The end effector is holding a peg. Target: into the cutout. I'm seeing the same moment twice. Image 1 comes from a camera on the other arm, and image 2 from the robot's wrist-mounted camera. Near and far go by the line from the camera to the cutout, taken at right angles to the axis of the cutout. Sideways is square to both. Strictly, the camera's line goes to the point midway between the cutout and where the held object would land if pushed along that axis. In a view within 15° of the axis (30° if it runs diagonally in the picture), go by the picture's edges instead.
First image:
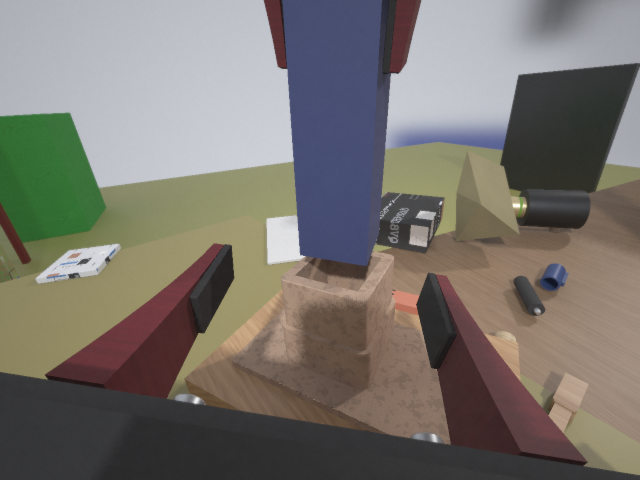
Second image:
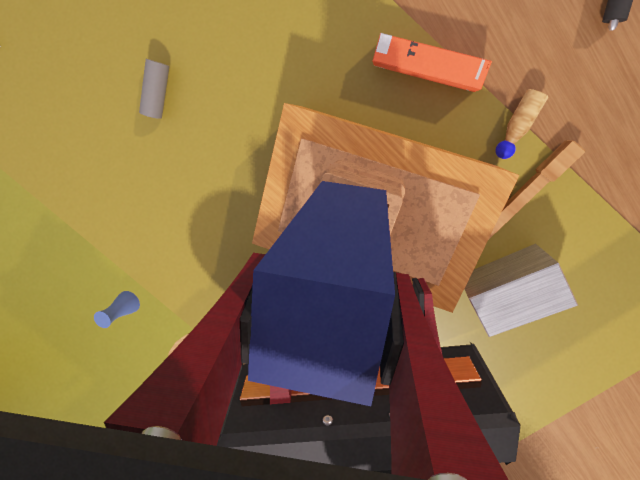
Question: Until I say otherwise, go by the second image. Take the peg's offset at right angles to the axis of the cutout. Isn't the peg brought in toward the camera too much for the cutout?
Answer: Yes
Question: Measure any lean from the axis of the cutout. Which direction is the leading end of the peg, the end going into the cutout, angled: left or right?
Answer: left
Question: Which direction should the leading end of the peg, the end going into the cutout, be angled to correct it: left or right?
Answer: right
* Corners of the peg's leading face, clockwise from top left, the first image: [321, 227], [378, 234], [366, 266], [299, 255]
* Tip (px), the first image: [341, 244]
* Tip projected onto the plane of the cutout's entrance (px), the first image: [341, 260]
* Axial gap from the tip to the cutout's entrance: 9 mm
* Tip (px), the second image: [349, 216]
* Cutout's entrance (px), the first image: [339, 266]
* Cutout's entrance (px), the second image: [350, 223]
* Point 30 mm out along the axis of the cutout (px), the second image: [342, 241]
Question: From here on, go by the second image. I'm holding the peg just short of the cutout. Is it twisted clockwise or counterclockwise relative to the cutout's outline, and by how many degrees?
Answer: Counterclockwise, 9 degrees.
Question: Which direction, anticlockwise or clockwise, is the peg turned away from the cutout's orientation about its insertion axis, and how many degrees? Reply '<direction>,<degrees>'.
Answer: anticlockwise,9
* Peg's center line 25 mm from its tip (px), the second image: [344, 233]
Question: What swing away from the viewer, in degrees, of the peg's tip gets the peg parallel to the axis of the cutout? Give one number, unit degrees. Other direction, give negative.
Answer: 1
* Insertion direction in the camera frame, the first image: [0.05, 0.90, 0.43]
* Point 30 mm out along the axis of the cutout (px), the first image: [337, 205]
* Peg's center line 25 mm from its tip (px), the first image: [341, 194]
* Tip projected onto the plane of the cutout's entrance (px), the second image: [351, 211]
